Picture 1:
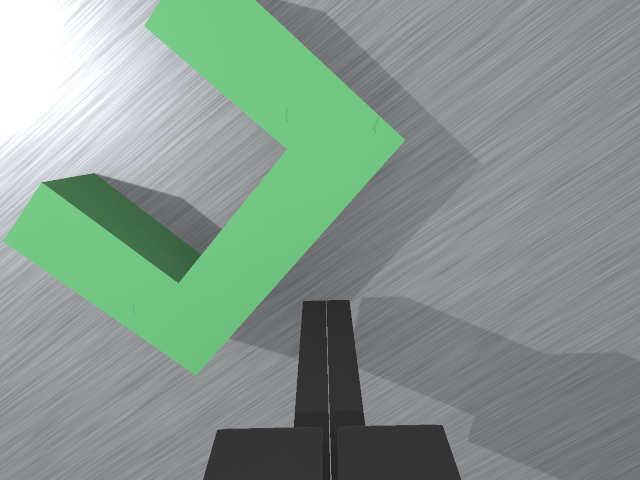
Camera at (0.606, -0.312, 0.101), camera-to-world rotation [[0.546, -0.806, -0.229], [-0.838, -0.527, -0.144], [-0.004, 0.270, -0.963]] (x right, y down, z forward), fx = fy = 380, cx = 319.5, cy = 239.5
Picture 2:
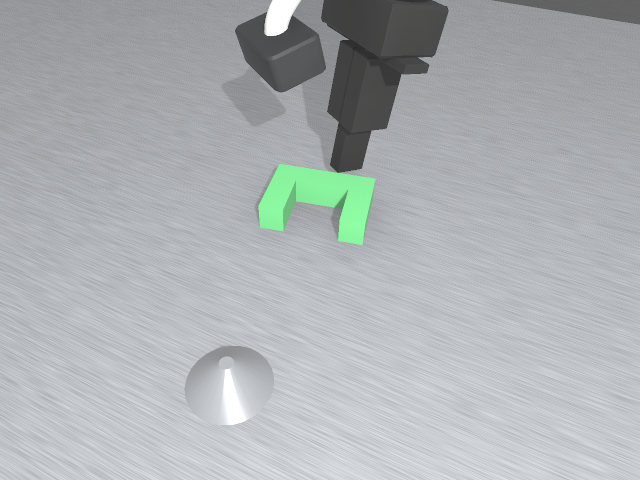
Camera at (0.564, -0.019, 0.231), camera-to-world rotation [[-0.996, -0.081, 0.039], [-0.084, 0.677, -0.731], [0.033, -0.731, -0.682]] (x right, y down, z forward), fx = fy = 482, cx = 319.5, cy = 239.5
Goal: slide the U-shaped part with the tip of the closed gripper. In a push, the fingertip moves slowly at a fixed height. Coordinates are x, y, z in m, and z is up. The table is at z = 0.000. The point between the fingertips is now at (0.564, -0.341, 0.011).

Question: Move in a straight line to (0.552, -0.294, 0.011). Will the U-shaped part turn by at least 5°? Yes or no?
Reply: Yes

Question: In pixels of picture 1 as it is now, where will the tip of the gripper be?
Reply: (147, 276)
